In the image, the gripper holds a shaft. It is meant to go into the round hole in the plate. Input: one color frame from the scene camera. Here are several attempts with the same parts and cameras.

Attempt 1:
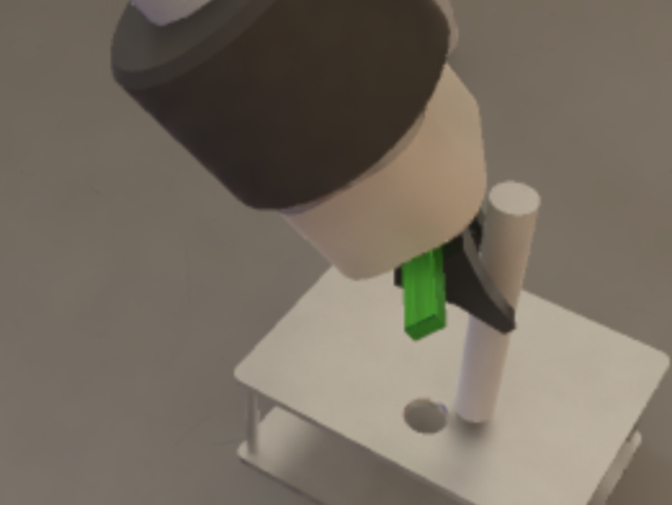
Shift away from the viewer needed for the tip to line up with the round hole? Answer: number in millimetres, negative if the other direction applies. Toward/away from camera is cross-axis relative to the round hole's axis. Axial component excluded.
-4

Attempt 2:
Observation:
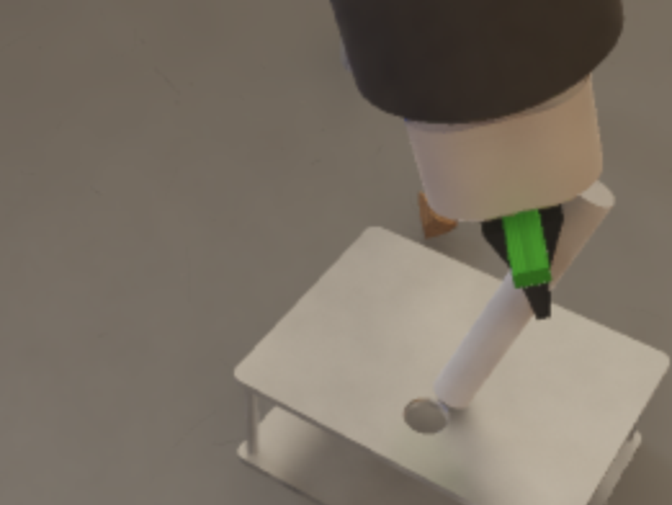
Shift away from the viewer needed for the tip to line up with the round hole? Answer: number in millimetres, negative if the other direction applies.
-8

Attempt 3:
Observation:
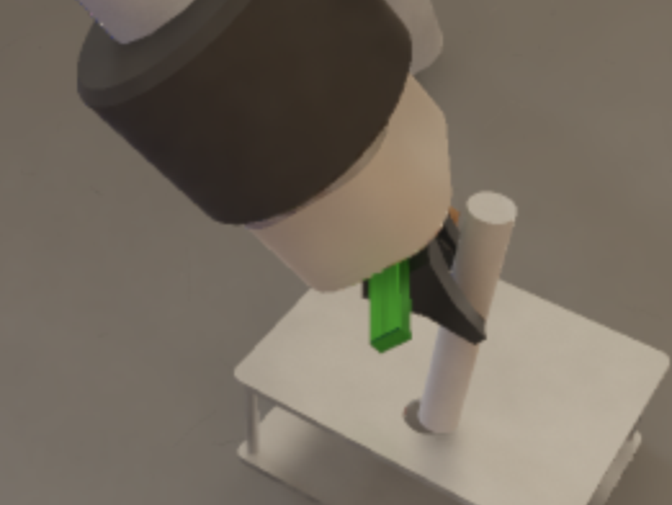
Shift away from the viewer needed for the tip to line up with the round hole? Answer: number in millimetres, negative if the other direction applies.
1
